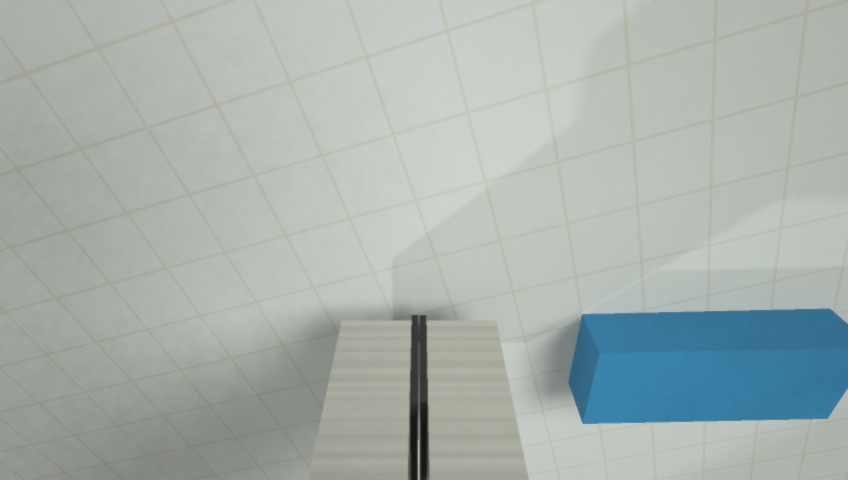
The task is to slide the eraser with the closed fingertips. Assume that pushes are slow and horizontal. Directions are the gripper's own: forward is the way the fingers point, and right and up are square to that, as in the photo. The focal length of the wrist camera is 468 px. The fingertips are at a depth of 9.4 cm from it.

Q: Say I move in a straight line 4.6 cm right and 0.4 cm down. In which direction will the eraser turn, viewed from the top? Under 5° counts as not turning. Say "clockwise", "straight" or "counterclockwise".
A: straight

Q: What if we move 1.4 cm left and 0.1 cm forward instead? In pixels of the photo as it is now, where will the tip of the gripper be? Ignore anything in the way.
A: (351, 351)

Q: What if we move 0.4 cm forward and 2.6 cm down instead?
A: (418, 422)
